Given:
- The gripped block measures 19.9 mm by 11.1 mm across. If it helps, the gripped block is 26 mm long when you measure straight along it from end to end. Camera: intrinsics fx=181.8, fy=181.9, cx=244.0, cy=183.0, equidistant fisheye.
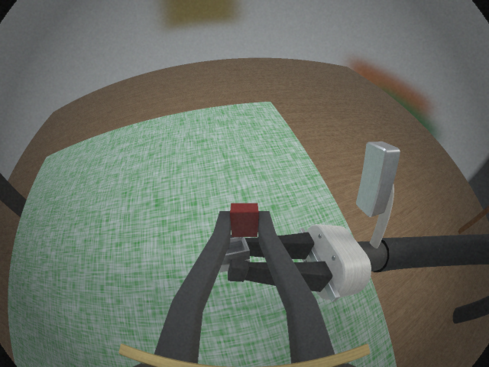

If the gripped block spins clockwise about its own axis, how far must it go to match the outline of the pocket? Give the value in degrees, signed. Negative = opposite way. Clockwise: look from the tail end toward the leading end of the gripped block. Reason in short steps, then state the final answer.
Across its leading end, its midline runs from (232, 232) to (256, 232)
Matched to the pocket, that would run from (233, 234) to (255, 230)
So it's rolled about 15° clockwise
So: -15
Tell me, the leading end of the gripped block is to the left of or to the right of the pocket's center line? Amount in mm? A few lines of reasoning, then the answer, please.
Leading end at (244, 232), pocket at (231, 245)
Gap along the axis ≈ 14.9 mm
Pushed straight in, it lands at (245, 245)
Its miss has a component of 14.0 px right
Scale that way ≈ 1.17 px/mm
Offset = 14.0 / 1.17 = 12.0 mm
So: right, 12.0 mm
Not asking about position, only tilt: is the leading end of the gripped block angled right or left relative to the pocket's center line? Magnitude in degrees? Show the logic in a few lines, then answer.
Leading end at (244, 232)
20 mm back along its center line: (244, 213)
If it were straight, that would be at (244, 212)
The difference has a component of 0.3 px right
At about 1.36 px/mm, that's 0.3 / 1.36 = 0.2 mm
Its tail end leans asin(0.2 / 20) = 1° that way, so its leading end points left
So: left, 1°
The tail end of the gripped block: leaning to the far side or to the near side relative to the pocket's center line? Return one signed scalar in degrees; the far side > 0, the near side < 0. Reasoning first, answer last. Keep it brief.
Leading end at (244, 232)
20 mm back along its center line: (244, 213)
If it were straight, that would be at (244, 212)
The difference has a component of 0.8 px to the near side
At about 0.81 px/mm, that's 0.8 / 0.81 = 1.0 mm
Its tail end leans asin(1.0 / 20) = 3° that way, so its leading end points to the far side
So: -3
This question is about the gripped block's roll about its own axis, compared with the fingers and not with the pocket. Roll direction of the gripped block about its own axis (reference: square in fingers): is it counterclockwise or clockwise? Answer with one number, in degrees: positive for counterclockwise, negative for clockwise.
0
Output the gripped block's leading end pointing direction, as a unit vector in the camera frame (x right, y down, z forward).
[0.01, 0.86, 0.50]
